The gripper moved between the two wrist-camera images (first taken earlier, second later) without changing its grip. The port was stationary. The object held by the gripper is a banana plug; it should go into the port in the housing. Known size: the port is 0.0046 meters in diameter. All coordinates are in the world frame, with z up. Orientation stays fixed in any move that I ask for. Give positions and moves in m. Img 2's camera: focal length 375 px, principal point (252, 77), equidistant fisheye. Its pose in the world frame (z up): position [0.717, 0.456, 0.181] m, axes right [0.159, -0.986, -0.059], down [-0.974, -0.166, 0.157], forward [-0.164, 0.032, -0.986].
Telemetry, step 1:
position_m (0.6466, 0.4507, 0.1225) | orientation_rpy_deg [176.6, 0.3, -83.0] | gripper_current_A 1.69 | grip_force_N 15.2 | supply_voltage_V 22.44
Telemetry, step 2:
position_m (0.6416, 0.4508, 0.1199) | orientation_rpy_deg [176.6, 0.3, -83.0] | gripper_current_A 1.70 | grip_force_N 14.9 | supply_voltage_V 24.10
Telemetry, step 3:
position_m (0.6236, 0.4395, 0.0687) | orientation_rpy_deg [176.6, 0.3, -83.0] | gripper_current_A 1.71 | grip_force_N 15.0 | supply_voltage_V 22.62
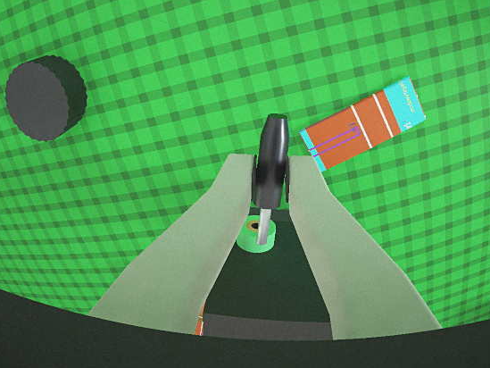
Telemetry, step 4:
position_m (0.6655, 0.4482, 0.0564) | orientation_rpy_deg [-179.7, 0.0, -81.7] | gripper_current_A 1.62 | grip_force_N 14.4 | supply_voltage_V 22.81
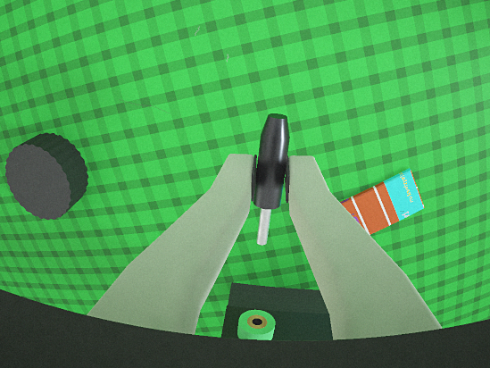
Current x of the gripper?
0.6655 m
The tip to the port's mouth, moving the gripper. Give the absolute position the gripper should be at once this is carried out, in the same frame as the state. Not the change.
(0.6213, 0.4425, 0.0559)
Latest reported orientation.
[-179.7, 0.0, -81.7]
